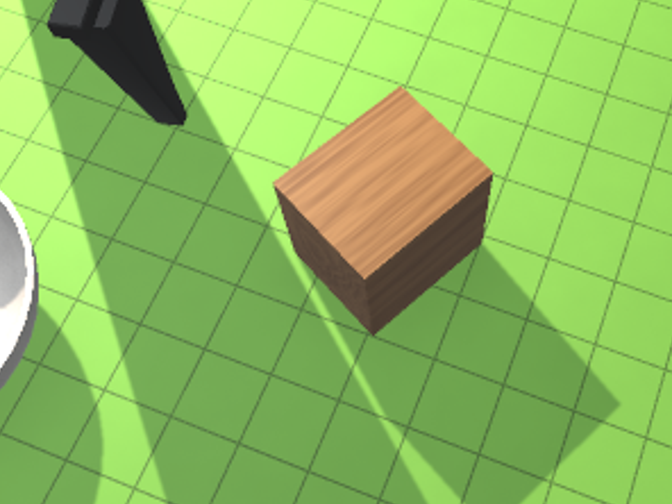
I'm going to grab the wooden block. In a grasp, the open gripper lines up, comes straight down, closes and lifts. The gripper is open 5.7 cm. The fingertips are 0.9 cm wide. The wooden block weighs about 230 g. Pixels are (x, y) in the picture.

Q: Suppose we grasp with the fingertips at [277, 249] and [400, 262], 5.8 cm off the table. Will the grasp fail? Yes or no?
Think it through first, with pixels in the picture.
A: Way in: a finger hits the wooden block at [400, 249].
Answer: Yes
